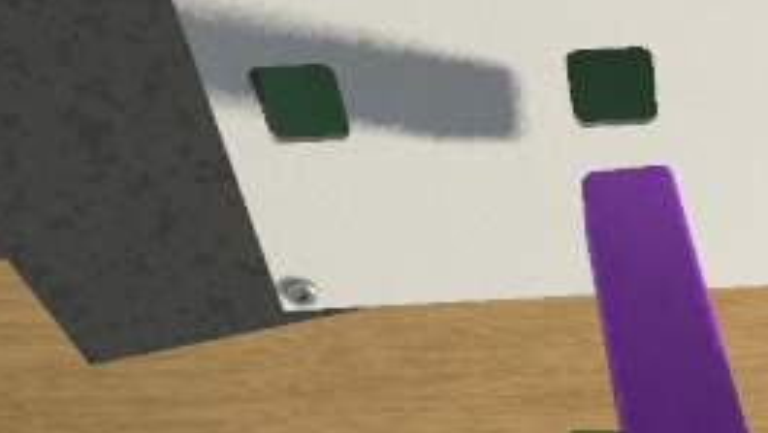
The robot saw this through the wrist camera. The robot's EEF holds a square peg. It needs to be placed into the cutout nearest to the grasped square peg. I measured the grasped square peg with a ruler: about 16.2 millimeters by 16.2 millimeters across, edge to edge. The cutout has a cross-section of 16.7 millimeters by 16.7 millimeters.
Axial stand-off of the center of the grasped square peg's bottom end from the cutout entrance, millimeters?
26.5 mm
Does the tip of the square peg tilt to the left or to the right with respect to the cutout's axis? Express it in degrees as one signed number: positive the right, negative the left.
-8
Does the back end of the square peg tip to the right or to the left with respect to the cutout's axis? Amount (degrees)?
Right, 8 deg
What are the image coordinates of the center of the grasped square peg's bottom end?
[629, 206]
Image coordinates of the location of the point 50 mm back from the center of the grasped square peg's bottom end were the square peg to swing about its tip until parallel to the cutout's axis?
[623, 403]
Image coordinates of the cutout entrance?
[611, 88]
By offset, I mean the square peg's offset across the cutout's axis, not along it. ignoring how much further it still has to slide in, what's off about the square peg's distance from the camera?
it's too far
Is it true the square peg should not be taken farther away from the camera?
Yes
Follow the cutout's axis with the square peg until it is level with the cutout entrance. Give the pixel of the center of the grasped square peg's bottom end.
[631, 128]
